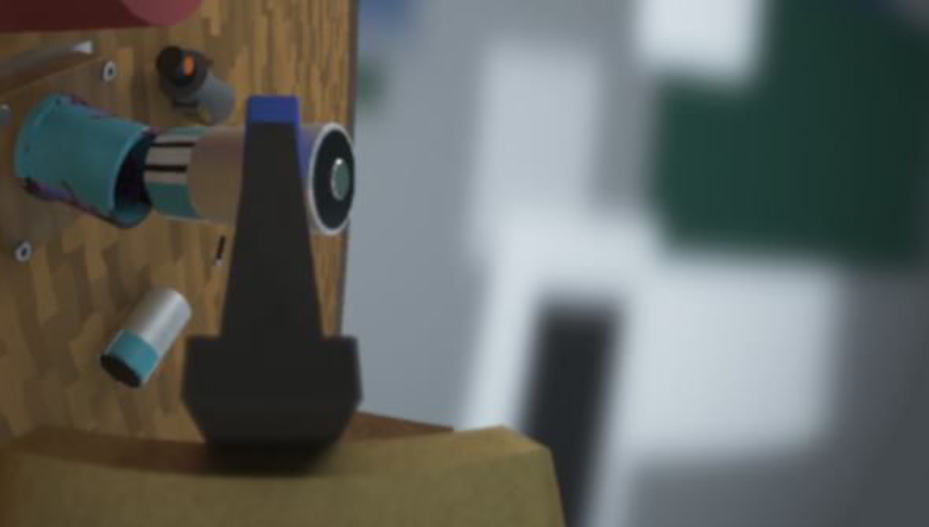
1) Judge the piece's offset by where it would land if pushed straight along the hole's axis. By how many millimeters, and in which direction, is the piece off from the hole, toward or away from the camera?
3.3 mm away from the camera

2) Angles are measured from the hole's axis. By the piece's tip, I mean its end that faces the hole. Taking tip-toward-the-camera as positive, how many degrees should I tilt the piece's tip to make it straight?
18 degrees

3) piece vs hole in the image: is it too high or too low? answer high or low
high

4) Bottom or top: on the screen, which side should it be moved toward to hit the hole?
bottom

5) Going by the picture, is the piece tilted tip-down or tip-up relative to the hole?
tip-down
